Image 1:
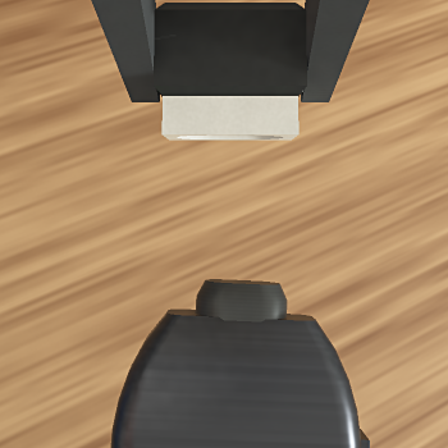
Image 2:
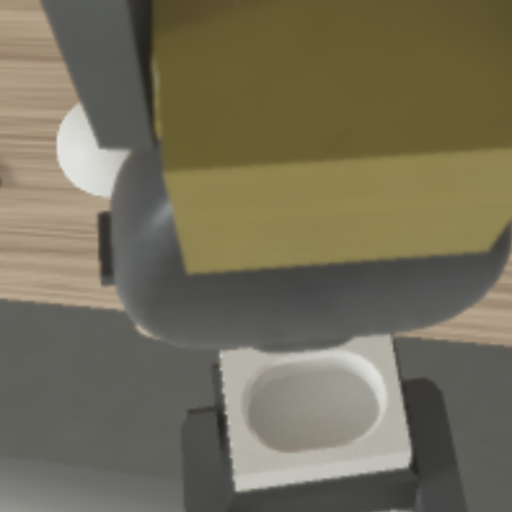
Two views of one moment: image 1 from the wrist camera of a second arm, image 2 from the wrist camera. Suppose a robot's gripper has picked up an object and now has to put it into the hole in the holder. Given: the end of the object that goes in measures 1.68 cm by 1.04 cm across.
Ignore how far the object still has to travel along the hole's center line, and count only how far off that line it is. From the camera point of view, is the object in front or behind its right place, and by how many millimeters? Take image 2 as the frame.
Behind, 1.2 mm

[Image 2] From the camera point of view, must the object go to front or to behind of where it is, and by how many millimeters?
To front, 1.2 mm

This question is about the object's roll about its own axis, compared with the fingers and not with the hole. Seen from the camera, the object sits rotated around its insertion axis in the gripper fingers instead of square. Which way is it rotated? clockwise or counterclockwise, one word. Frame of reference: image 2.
counterclockwise

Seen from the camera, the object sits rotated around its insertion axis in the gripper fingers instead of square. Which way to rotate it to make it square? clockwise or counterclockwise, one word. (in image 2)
clockwise

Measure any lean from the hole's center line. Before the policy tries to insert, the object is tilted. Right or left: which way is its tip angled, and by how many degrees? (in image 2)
Left, 3 degrees

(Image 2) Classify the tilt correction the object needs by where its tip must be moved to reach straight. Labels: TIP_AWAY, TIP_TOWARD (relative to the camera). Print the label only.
TIP_TOWARD

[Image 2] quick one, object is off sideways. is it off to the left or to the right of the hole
to the left

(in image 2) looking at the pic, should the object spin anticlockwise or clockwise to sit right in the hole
anticlockwise

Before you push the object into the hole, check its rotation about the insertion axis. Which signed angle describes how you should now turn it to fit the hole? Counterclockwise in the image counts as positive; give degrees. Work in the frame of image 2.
+2°

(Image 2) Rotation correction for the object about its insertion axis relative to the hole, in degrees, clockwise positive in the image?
-2
